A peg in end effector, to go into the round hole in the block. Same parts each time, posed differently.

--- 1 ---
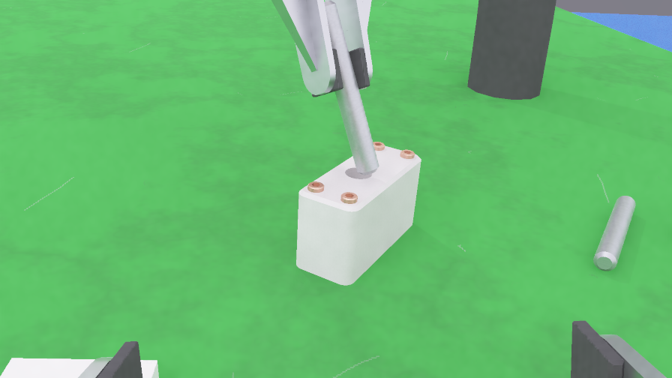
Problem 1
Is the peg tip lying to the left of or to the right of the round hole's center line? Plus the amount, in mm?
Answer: 3.9 mm right

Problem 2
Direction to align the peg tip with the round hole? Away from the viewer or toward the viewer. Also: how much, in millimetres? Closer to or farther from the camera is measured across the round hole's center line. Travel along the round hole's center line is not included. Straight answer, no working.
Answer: 4.4 mm away

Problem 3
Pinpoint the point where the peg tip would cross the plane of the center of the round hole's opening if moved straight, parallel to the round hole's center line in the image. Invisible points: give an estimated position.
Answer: [368, 178]

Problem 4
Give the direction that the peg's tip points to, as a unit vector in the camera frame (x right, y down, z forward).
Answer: [0.27, 0.92, 0.29]

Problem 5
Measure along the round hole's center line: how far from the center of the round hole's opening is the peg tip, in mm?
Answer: 2.8 mm

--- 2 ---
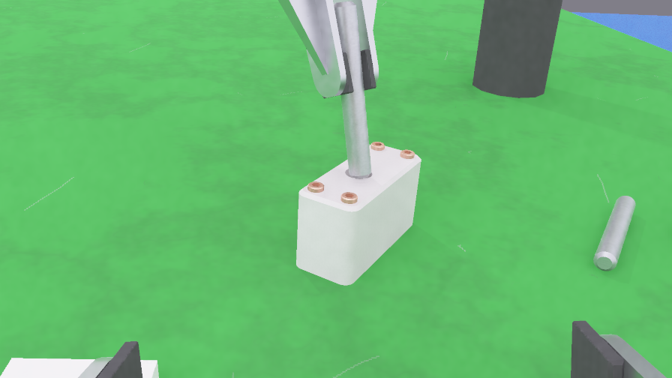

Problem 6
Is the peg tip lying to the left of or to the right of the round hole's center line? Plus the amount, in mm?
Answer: 0.9 mm right

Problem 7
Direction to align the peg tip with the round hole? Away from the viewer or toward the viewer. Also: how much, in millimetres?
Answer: 4.4 mm away

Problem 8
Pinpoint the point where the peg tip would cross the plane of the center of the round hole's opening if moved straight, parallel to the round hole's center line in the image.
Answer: [360, 178]

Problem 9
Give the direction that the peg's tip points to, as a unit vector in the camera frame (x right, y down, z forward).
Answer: [0.11, 0.95, 0.31]

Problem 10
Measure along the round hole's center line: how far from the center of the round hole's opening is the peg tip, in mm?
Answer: 0.8 mm

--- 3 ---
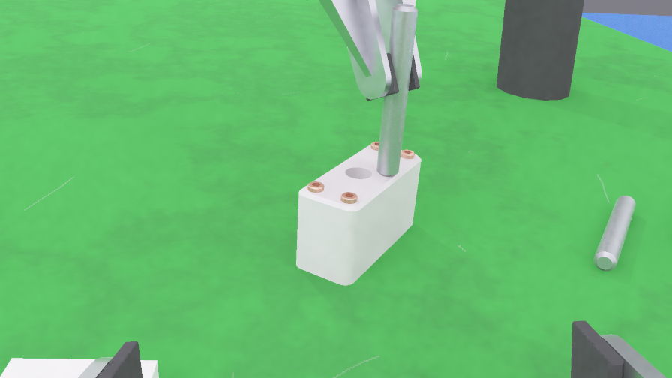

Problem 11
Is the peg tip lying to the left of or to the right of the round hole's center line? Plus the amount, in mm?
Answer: 11.0 mm right

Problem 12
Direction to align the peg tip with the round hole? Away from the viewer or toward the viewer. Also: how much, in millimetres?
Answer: 1.4 mm toward

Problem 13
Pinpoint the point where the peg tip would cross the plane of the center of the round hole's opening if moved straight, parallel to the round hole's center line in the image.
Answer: [387, 174]

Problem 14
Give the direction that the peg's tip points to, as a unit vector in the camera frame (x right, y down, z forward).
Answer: [-0.06, 0.89, 0.45]

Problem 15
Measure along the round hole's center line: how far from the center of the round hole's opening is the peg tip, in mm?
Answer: 0.2 mm

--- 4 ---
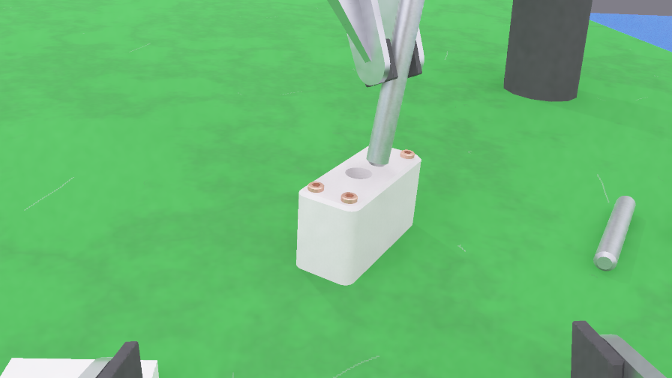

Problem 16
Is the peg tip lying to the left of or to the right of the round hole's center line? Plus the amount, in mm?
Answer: 6.5 mm right

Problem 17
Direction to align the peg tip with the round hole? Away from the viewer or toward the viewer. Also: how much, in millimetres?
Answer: 2.3 mm away

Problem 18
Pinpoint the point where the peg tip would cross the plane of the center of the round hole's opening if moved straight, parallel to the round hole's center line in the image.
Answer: [375, 177]

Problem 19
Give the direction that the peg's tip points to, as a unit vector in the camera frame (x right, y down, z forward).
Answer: [-0.18, 0.92, 0.35]

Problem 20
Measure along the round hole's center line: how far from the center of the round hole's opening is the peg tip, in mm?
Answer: 5.5 mm

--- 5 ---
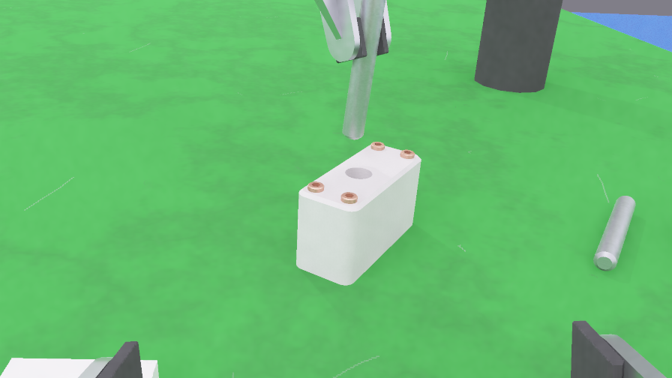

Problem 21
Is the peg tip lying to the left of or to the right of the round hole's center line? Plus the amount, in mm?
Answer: 3.6 mm left

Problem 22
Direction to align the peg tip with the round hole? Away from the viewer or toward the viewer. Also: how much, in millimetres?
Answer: 12.8 mm toward

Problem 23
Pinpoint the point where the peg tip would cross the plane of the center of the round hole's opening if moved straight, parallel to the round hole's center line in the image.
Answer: [350, 159]

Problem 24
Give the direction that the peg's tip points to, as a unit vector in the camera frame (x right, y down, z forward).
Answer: [-0.13, 0.88, 0.47]

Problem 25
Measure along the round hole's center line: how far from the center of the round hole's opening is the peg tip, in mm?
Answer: 9.8 mm
